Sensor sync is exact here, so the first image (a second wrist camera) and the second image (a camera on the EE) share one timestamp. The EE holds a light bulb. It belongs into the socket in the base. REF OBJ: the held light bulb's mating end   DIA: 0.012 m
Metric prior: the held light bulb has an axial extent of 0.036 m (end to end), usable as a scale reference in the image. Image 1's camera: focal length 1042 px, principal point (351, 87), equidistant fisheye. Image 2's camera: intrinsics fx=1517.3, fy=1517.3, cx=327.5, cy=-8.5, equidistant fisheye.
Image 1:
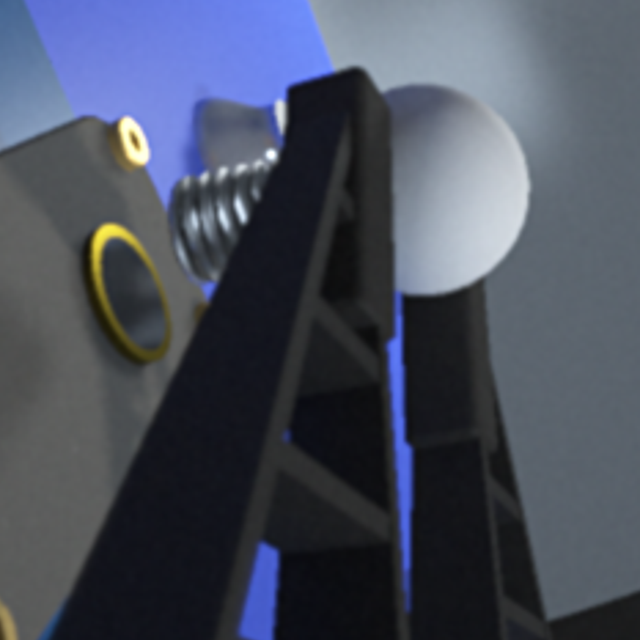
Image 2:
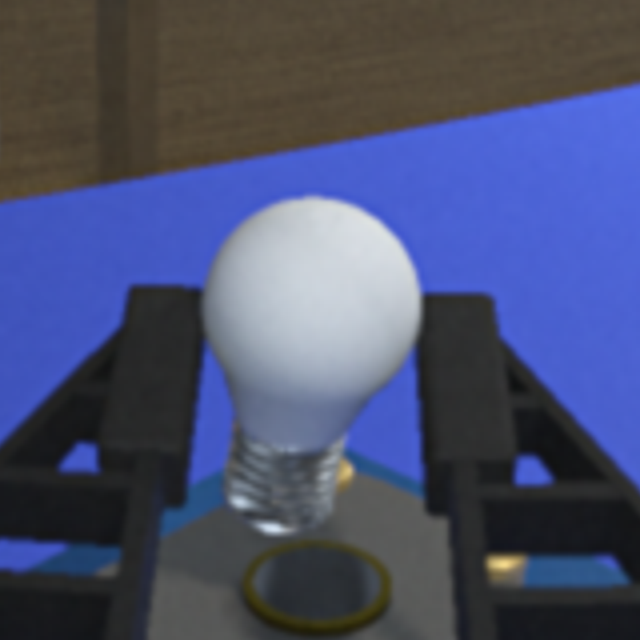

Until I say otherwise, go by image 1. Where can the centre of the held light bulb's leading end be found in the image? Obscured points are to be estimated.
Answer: (189, 231)
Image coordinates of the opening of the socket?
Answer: (133, 292)
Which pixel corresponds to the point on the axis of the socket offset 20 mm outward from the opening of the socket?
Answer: (293, 230)
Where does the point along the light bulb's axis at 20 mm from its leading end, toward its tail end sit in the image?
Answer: (372, 198)
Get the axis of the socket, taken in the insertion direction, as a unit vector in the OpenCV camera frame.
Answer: [-0.90, 0.39, 0.18]
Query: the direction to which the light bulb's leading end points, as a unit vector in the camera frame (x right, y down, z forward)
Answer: [-0.96, 0.20, 0.19]
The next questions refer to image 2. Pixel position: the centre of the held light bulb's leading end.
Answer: (276, 498)
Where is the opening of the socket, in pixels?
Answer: (317, 582)
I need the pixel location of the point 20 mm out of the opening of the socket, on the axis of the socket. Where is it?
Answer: (322, 426)
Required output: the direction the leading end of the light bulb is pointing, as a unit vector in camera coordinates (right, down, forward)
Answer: [-0.15, 0.91, 0.38]
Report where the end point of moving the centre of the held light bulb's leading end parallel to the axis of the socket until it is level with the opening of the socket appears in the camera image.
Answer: (274, 573)
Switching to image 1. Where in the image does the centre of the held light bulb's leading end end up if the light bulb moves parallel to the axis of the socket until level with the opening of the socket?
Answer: (110, 263)
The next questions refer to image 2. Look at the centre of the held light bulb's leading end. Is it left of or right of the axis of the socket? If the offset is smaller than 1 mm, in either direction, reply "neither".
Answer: Left
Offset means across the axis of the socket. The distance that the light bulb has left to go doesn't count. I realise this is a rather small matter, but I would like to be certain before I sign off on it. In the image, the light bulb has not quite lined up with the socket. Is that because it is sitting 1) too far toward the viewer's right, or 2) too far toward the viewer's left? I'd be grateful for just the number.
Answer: 2
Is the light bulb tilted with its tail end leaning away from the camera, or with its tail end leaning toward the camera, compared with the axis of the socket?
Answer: Toward
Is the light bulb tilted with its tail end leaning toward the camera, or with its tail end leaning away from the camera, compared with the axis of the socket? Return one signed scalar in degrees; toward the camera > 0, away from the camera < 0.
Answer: 9
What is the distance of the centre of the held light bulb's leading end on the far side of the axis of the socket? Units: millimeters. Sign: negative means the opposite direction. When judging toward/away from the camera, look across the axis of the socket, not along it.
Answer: 1.3
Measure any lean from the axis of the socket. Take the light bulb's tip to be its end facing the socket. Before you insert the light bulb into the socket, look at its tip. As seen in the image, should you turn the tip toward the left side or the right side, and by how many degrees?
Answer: The right side, 7 degrees
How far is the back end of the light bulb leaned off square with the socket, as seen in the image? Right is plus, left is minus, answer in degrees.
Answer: 7°
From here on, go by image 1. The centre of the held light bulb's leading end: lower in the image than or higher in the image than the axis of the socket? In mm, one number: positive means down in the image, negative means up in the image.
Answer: -4.0
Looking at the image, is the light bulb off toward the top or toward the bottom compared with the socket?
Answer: It's off toward the top of the image.
